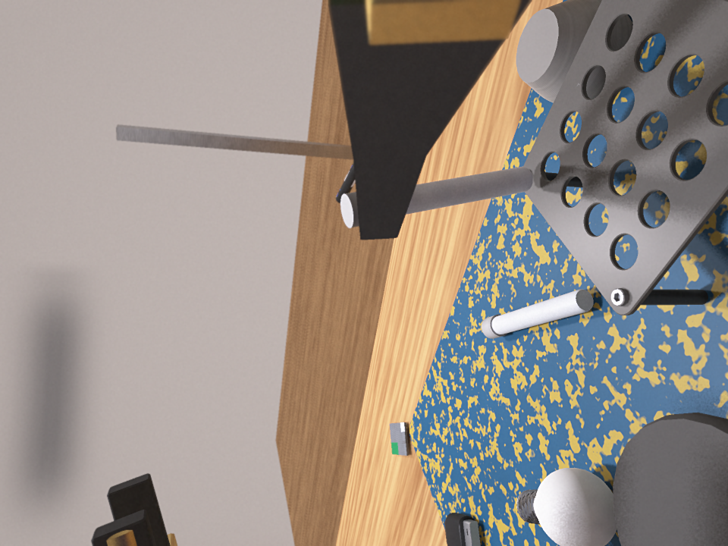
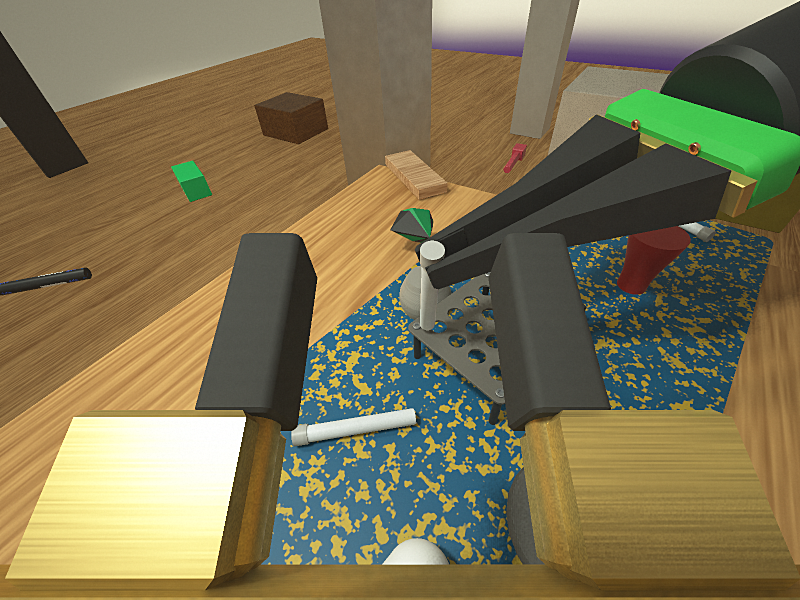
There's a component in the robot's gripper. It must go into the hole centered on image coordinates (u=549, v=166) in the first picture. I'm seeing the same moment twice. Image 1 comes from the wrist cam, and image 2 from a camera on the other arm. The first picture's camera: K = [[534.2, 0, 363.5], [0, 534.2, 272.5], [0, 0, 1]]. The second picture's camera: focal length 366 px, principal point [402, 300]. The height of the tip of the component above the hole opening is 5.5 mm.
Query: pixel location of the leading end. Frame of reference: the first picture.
[525, 178]
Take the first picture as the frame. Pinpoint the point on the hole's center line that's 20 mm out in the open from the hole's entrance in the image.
[502, 162]
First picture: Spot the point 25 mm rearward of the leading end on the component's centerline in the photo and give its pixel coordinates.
[469, 189]
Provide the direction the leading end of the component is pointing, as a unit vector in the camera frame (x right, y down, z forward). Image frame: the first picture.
[0.92, -0.21, 0.34]
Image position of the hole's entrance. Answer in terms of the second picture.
[438, 326]
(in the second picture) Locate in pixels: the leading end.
[427, 324]
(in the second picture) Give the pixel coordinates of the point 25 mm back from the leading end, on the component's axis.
[428, 303]
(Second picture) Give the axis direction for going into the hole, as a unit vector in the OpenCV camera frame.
[0.04, 0.70, 0.71]
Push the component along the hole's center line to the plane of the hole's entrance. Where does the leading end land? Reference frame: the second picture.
[427, 329]
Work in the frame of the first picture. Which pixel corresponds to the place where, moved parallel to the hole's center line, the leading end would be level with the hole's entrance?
[537, 179]
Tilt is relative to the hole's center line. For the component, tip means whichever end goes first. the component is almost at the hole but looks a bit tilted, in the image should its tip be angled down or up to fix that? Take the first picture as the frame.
its tip should be angled down.
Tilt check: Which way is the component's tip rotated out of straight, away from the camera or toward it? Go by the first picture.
The tip is rotated 5.0° away from the camera.
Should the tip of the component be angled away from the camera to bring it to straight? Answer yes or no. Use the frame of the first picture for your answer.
no
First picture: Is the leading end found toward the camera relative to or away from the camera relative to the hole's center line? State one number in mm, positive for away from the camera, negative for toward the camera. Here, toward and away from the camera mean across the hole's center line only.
6
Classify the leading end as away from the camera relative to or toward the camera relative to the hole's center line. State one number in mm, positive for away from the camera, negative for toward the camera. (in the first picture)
6
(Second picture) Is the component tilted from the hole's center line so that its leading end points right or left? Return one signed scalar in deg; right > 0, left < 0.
-1.9
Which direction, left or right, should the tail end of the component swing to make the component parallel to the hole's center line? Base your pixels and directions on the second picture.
left
